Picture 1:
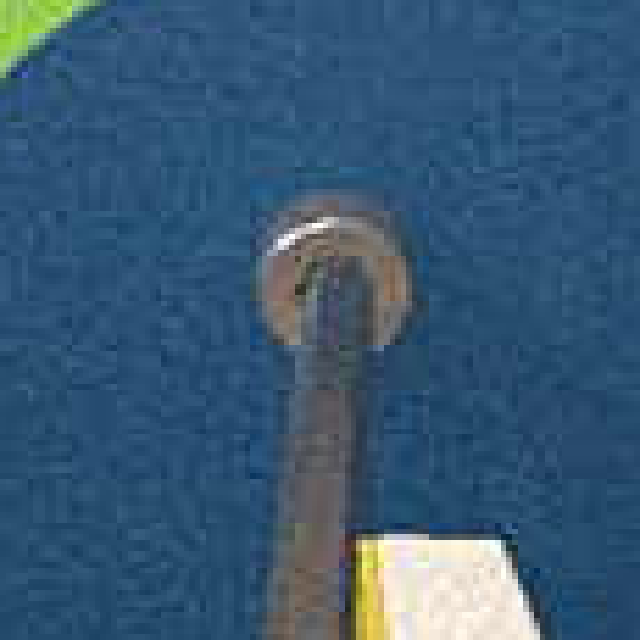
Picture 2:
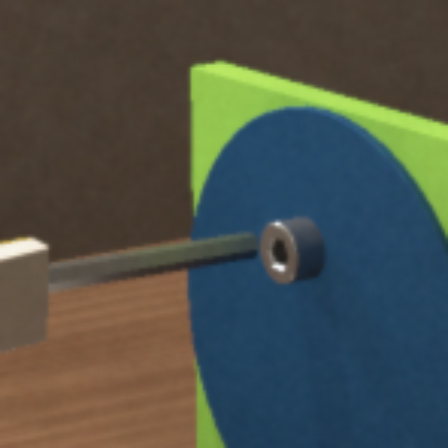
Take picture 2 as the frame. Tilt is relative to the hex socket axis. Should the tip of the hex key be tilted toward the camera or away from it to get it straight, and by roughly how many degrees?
Away from the camera, 2°

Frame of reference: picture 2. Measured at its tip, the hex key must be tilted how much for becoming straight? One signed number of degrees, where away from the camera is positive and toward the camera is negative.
+2°

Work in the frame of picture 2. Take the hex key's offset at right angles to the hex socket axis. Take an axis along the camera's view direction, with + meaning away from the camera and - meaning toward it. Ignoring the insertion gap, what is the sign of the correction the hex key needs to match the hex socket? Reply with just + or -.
+

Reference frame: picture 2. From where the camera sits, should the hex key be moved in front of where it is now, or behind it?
behind

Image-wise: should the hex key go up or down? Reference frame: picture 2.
Down

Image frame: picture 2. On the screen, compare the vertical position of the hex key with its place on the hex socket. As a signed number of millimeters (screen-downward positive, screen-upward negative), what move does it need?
+2.7 mm

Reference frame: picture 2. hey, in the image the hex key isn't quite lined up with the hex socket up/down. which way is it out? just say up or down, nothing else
up
